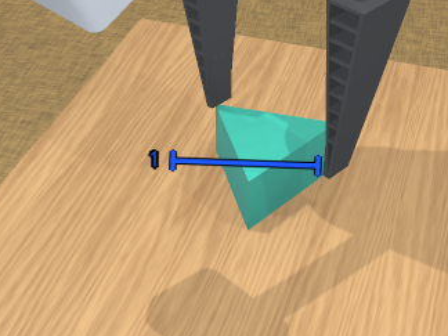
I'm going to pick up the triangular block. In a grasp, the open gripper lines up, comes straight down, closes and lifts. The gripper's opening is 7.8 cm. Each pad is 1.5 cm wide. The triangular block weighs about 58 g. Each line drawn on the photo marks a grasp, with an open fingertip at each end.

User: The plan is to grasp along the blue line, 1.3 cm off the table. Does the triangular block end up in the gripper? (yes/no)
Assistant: no
